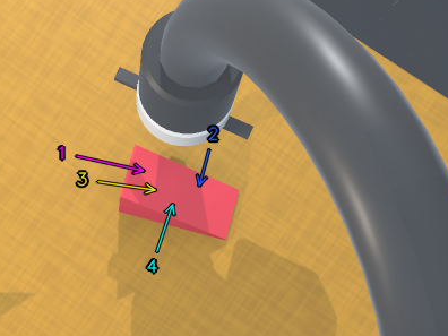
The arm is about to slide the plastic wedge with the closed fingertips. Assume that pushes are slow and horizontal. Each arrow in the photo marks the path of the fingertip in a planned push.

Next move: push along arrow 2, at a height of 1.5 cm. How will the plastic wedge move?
It slides, and turns clockwise by about 15° (seen from above).
